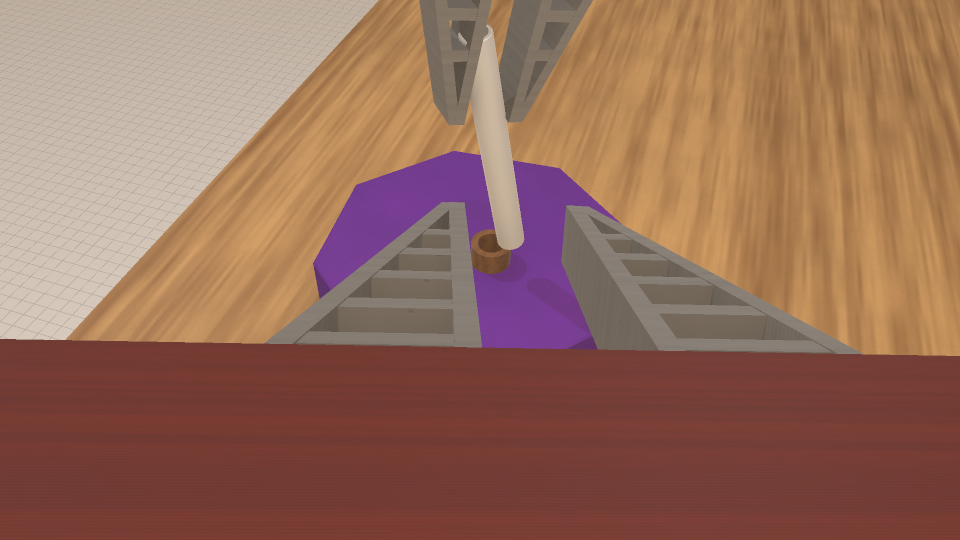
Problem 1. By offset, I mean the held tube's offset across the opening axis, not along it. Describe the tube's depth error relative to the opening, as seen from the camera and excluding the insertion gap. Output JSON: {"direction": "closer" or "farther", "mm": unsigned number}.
{"direction": "closer", "mm": 5.8}
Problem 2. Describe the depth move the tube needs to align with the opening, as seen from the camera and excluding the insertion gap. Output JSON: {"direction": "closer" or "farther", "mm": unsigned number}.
{"direction": "farther", "mm": 5.8}
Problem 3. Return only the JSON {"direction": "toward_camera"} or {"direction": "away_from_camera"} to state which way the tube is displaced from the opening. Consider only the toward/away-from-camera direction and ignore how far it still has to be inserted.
{"direction": "toward_camera"}
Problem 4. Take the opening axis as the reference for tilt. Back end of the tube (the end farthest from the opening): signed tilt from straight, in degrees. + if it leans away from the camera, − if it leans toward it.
-5°
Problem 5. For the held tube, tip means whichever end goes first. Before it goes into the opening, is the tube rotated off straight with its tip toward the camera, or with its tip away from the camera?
It's rotated with its tip away from the camera.
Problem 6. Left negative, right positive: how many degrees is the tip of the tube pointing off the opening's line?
10°
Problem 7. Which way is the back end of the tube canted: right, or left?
It's canted left.
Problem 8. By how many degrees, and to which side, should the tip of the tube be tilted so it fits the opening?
10° to the left
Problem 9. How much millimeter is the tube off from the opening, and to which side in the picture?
7.2 mm to the right
